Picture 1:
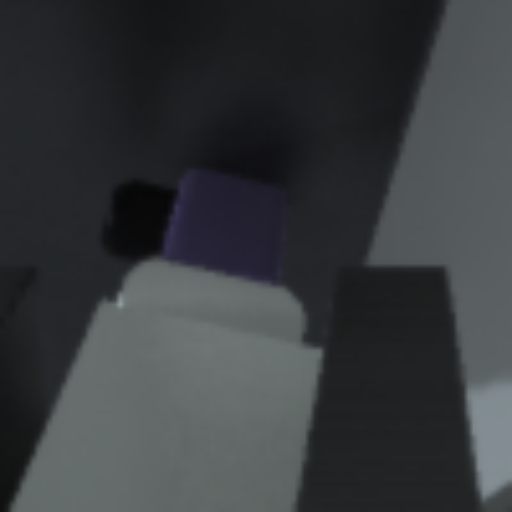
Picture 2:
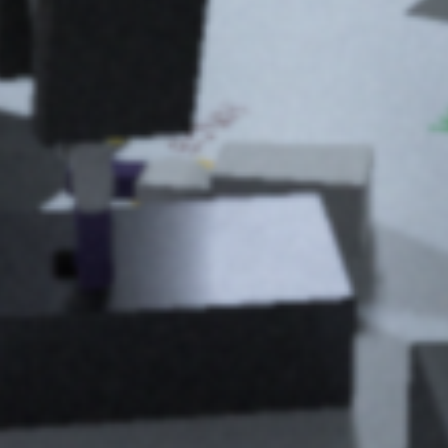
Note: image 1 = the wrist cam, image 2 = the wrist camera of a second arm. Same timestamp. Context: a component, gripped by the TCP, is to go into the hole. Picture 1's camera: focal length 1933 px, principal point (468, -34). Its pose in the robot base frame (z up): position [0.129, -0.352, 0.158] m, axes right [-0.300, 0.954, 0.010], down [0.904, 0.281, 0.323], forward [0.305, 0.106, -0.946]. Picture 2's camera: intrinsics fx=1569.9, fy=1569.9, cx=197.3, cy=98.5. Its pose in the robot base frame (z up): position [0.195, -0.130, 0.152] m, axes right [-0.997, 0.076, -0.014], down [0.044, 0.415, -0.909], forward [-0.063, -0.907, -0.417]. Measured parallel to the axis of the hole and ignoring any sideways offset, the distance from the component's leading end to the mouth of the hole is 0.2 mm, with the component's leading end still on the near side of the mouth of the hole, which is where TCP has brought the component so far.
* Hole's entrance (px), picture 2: (74, 263)
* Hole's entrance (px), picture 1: (169, 230)
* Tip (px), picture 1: (232, 208)
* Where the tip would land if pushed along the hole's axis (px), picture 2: (95, 276)
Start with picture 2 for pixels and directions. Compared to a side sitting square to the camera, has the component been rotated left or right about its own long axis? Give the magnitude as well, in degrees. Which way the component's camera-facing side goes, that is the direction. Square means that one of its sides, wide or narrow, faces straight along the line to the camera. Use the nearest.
Unclear from this view: probably between 14.0 deg left and 22.0 deg right. I'd look again from closer, or from another side.
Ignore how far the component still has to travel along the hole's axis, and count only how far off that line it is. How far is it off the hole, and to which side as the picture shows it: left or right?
3.3 mm to the right
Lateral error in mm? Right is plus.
3.3 mm
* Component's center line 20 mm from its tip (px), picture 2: (90, 164)
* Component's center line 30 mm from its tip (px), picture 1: (188, 419)
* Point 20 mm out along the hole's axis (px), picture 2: (68, 154)
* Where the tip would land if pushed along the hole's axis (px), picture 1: (232, 207)
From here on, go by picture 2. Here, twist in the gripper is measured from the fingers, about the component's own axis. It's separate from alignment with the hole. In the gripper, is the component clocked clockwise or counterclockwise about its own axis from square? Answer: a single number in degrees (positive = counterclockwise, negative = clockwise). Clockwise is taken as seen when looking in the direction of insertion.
-15.3
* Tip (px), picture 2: (95, 274)
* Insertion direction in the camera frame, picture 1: [-0.01, -0.32, 0.95]
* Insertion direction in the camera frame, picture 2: [0.01, 0.91, 0.42]
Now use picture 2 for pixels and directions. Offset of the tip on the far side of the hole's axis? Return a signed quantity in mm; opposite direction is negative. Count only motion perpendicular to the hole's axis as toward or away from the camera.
-4.2
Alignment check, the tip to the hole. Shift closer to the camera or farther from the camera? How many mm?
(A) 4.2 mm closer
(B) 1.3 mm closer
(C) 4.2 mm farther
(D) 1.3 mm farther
C
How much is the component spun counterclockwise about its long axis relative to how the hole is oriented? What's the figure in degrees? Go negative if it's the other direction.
1.4
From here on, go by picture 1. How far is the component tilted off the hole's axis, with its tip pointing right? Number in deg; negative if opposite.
-0.8
